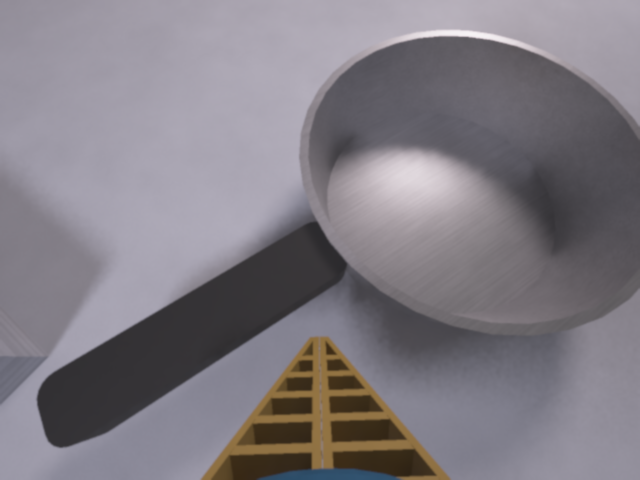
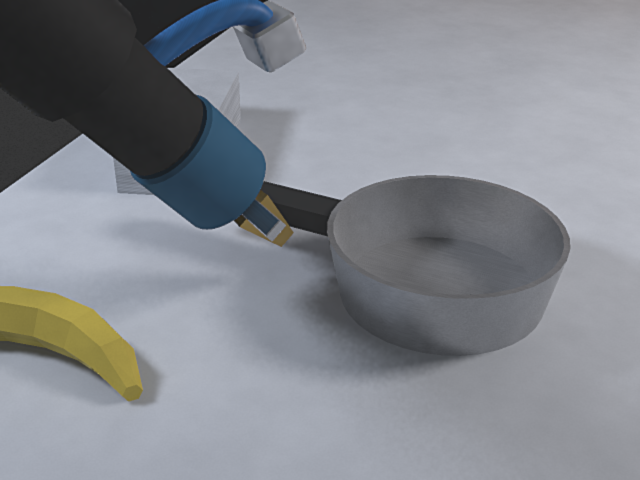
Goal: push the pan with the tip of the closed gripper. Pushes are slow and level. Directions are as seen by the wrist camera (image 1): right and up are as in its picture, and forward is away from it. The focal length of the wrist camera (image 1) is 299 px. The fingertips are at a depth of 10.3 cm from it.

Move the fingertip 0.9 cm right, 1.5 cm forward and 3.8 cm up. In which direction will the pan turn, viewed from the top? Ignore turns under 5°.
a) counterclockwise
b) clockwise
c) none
b

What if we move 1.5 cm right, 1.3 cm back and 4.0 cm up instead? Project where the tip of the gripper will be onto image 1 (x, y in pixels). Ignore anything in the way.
[368, 234]
